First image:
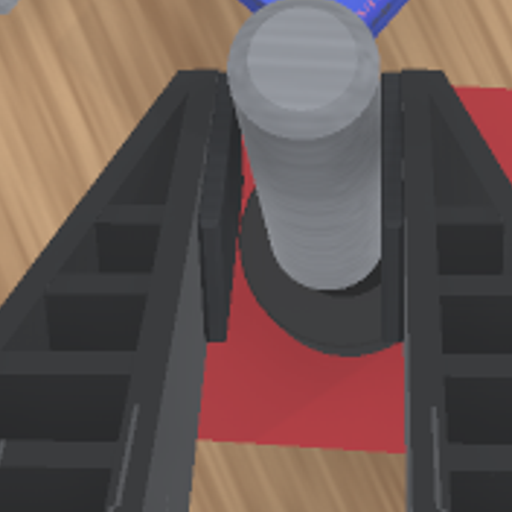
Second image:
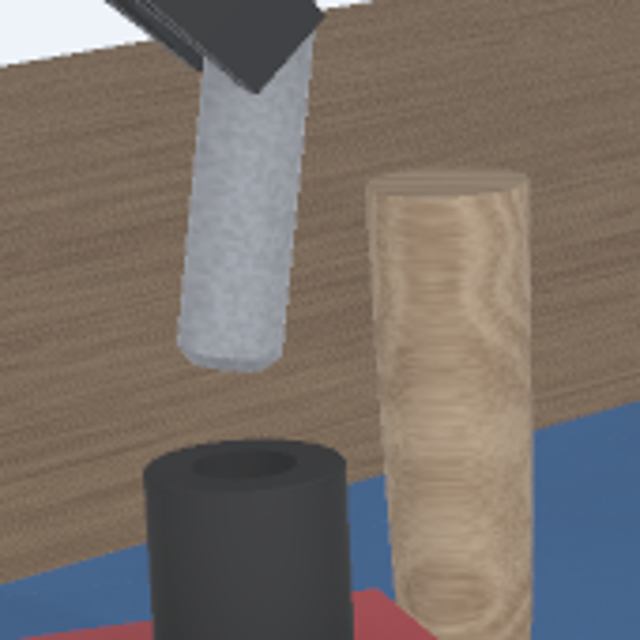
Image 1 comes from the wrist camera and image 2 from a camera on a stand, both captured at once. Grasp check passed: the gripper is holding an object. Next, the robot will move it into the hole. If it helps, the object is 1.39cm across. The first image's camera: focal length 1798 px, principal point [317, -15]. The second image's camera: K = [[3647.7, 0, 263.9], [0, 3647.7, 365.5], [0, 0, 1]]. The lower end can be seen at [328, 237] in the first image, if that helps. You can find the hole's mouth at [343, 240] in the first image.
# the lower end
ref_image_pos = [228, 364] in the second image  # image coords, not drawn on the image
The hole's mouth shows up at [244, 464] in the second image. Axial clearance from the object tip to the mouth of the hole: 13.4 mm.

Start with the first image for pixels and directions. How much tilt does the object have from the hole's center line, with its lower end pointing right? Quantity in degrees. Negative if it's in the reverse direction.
+0.4
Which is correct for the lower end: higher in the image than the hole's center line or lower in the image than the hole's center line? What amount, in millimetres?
Lower, 1.0 mm
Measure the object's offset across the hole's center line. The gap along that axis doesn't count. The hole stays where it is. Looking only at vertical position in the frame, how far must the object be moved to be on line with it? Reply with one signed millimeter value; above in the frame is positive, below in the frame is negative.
+1.0 mm
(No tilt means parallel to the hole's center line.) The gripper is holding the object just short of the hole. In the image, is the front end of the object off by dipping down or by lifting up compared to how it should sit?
down
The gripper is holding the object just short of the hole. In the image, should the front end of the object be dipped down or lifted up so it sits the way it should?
up
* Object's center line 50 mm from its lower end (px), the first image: [308, 97]
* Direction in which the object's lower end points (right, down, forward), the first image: [0.05, 0.39, 0.92]
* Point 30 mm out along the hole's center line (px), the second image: [232, 242]
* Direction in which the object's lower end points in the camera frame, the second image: [-0.10, 0.98, 0.17]
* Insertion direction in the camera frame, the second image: [0.05, 0.97, 0.23]
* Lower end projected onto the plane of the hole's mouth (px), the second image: [233, 463]
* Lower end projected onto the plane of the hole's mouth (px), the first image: [332, 248]
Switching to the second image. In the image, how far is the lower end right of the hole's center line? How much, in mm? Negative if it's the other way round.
-1.4
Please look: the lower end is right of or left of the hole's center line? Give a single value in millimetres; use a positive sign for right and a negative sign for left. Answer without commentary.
-1.4
